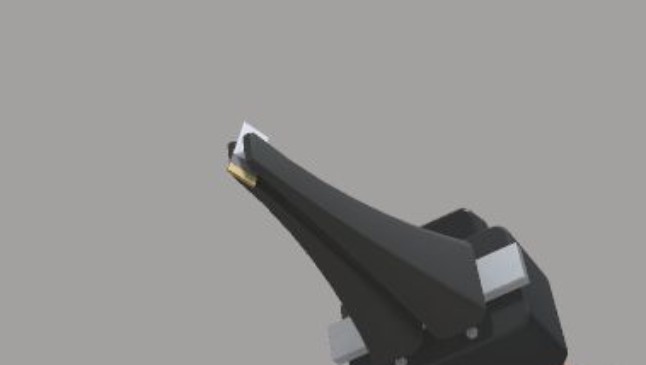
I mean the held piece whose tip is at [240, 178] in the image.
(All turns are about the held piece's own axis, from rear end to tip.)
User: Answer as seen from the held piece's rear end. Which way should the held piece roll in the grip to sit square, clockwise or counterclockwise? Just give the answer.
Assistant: Counterclockwise

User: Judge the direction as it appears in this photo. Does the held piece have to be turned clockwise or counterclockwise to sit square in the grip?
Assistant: Clockwise
